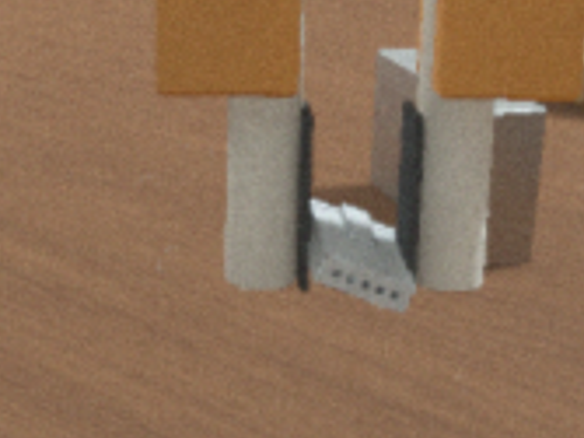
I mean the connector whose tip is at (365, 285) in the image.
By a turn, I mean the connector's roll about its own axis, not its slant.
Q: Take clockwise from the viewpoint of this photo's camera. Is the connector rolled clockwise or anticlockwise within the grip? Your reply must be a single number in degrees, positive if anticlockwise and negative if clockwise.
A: -21.2

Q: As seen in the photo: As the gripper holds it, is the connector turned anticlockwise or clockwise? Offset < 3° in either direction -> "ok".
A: clockwise

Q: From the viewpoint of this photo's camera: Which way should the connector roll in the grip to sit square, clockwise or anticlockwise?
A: anticlockwise
